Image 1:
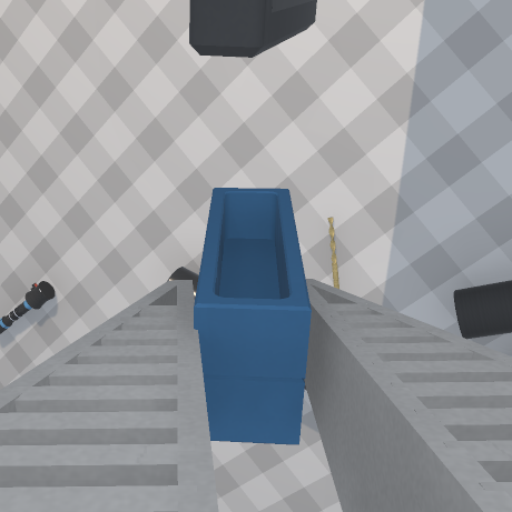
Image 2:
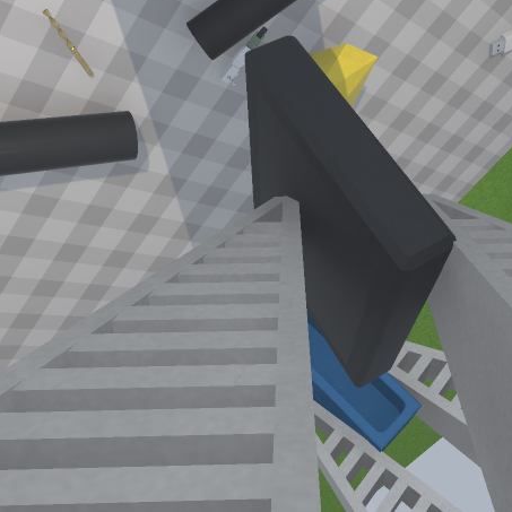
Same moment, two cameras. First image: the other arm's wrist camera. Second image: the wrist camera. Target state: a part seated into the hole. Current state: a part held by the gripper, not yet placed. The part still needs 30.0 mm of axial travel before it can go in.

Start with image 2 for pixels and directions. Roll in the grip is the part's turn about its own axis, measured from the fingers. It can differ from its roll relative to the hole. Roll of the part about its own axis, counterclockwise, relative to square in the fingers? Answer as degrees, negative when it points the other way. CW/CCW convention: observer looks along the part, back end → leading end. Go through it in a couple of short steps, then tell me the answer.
Across its leading end, its midline runs from [306, 301] to [332, 287]
Square in the fingers, that would run from [304, 294] to [334, 294]
So it's rolled about 30° counterclockwise
=> 30
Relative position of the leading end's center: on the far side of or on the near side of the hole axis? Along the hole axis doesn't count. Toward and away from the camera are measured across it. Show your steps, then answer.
Image 2: leading end at [319, 294], hole at [329, 355]
Image 1: leading end at [262, 40], hole at [251, 234]
Let g be the gap along the axis, d the offset away from image 2's camera, and s the offset to the right in image 2
s ≈ -4.6 mm
In image 2 it looks 12.9 mm out along the axis: 0.3 g + 0.95 d + 0.04 s = 12.9
In image 1 it looks 30.2 mm out along the axis: 0.93 g + 0.22 d - 0.29 s = 30.2
Solving: g = 30.0 mm, d = 4.3 mm
=> far side
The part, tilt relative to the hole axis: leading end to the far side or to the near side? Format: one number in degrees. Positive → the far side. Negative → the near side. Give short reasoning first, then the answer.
If it were straight, the part would be seen about 22° from end-on
It's seen about 23° from end-on
Its back end leans 23 - 22 = 1° to the far side, so its leading end points to the near side
=> -1
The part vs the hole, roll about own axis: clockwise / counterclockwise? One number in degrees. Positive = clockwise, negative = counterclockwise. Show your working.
Across its leading end, its midline runs from [306, 301] to [332, 287]
Matched to the hole, that would run from [308, 304] to [329, 285]
So it's rolled about 14° clockwise
=> 14
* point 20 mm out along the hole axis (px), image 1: [256, 113]
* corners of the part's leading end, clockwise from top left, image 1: [199, 55], [269, 28], [306, 29], [252, 57]
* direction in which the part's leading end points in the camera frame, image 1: [0.00, 0.88, 0.47]
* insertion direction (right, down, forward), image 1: [0.02, 0.89, 0.46]
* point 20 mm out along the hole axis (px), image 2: [334, 330]
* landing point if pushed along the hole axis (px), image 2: [314, 337]
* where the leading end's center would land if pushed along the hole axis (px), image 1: [255, 221]
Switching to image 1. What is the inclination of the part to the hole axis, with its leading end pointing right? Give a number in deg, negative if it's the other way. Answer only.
-1
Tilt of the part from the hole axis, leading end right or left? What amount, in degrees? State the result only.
1° left
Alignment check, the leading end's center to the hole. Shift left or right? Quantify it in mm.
0.6 mm left
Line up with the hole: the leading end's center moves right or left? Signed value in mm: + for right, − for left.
-0.6
